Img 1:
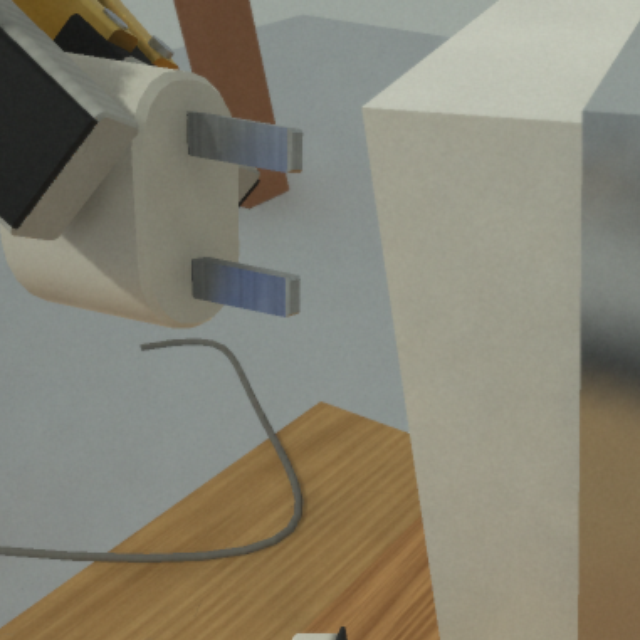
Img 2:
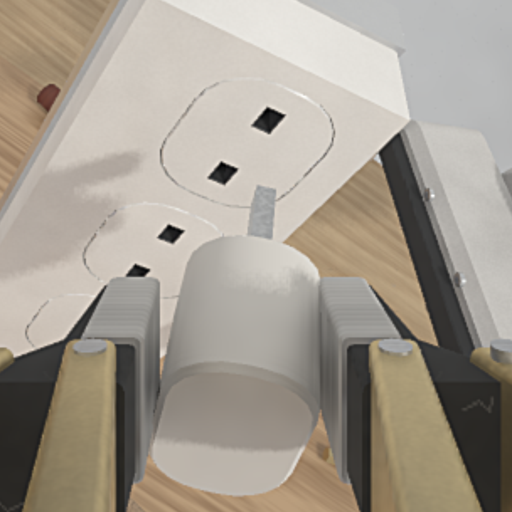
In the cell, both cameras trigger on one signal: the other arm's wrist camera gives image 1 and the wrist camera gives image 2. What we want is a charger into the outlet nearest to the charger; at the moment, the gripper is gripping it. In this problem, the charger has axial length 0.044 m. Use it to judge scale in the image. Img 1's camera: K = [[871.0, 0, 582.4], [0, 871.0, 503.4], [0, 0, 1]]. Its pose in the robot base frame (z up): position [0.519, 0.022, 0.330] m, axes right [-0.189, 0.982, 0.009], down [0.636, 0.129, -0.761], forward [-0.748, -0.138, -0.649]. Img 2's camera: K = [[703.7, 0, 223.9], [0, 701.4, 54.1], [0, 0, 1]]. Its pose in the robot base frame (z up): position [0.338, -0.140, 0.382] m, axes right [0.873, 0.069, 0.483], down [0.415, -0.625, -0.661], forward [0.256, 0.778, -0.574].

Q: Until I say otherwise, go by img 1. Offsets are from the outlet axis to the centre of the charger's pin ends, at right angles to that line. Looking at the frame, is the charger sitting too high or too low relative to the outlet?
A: Too high
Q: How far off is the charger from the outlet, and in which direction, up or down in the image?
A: 1.3 mm up
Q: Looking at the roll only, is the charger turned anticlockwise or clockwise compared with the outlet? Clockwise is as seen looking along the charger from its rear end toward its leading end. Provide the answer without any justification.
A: Anticlockwise
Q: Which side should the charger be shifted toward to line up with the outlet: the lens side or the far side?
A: the far side
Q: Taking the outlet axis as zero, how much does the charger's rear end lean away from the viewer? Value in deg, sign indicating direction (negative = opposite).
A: 3
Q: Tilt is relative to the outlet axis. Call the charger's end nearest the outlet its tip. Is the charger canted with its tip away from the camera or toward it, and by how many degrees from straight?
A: Tip toward the camera, 3°
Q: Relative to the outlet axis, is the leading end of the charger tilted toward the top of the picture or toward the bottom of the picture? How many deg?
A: Down, 5°
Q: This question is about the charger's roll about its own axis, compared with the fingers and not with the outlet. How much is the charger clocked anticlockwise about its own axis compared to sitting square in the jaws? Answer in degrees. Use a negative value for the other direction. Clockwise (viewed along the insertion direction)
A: -11
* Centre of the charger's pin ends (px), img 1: (296, 226)
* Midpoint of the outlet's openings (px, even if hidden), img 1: (456, 249)
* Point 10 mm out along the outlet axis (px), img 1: (395, 243)
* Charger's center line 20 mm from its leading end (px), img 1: (183, 205)
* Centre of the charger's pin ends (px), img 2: (252, 231)
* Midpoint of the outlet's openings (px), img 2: (244, 148)
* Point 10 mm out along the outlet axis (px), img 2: (242, 179)
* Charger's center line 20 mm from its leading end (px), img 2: (242, 311)
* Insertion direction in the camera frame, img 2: [0.07, -0.63, 0.78]
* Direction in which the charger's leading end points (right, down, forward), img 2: [0.12, -0.55, 0.83]
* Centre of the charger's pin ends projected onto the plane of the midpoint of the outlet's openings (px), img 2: (256, 145)
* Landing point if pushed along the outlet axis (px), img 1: (451, 240)
